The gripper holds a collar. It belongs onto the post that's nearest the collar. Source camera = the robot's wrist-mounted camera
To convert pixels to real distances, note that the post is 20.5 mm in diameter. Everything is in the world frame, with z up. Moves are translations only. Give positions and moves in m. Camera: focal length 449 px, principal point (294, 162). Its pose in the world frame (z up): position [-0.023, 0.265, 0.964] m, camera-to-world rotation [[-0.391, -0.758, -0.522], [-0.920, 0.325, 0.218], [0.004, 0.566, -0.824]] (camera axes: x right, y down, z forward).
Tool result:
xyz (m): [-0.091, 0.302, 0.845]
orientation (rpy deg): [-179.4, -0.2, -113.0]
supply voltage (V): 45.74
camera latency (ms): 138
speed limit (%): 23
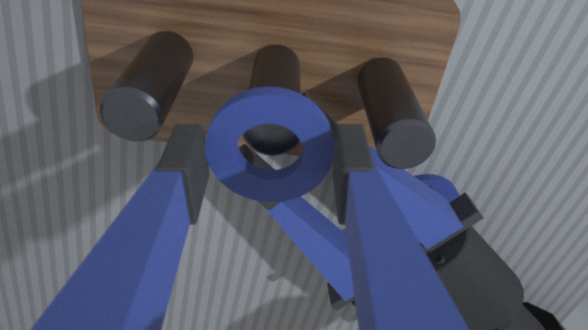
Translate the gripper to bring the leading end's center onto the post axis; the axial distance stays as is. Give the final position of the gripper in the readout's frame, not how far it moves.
[-0.091, 0.302, 0.845]
